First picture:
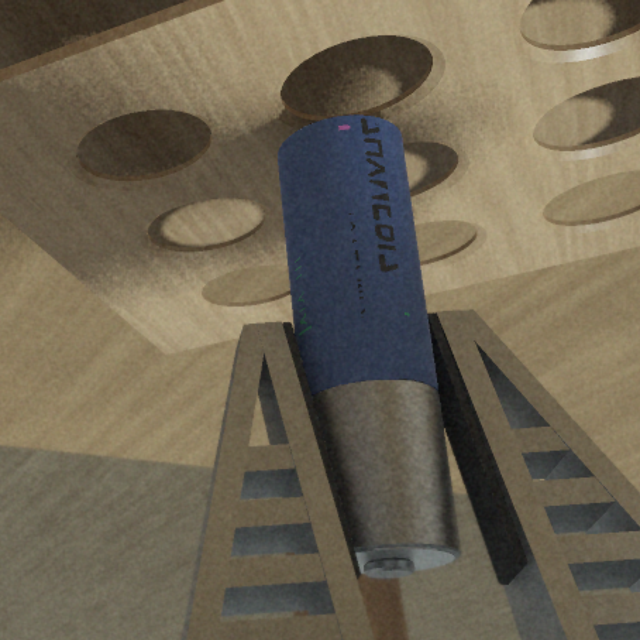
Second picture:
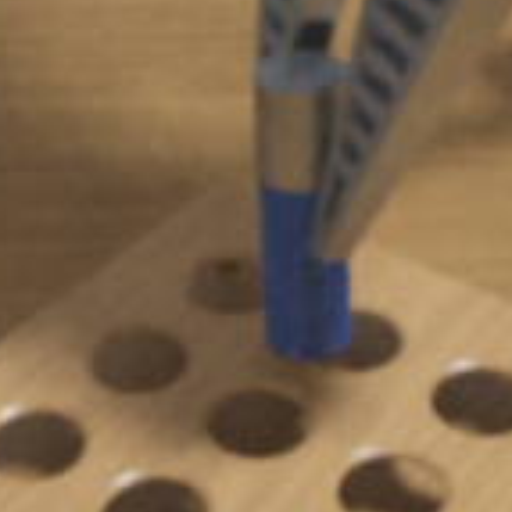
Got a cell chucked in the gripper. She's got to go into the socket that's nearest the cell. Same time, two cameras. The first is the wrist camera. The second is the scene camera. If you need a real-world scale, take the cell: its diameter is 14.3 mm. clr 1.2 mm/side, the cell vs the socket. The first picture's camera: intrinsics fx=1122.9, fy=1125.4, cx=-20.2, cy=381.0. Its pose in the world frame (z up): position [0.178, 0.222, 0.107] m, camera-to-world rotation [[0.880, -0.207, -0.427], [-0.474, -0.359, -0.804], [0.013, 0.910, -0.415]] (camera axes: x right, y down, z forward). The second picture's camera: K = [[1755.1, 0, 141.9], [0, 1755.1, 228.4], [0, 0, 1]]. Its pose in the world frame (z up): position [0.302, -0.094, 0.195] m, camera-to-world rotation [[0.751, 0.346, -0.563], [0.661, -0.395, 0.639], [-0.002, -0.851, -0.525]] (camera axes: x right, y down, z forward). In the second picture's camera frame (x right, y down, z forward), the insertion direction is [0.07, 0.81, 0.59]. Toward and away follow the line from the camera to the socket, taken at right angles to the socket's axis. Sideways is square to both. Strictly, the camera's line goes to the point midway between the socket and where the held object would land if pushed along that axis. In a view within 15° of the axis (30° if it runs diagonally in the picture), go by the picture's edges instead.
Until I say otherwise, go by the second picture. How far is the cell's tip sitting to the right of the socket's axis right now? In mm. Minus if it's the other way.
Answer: -7.4

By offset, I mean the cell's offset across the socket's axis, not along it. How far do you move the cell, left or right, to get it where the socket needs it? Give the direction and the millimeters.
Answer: 7.4 mm right

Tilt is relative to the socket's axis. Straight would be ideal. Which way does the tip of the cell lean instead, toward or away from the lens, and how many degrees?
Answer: Toward the lens, 4°

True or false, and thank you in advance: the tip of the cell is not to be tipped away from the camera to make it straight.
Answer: False

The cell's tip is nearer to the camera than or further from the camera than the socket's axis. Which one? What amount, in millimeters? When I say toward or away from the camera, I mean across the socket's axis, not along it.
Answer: 3.4 mm nearer

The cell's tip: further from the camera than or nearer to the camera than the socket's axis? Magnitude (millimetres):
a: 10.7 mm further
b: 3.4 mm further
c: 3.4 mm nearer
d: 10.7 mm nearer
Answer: c
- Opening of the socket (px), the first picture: [356, 86]
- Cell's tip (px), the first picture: [338, 146]
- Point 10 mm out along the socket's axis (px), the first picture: [372, 164]
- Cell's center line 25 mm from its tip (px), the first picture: [361, 339]
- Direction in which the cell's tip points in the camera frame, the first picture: [0.01, -0.94, 0.35]
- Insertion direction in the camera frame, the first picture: [-0.06, -0.94, 0.33]
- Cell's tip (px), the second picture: [307, 337]
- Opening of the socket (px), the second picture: [352, 337]
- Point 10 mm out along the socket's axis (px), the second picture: [352, 290]
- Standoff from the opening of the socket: 2.8 mm
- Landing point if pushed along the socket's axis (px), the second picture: [308, 350]
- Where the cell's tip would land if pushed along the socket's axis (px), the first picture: [334, 125]
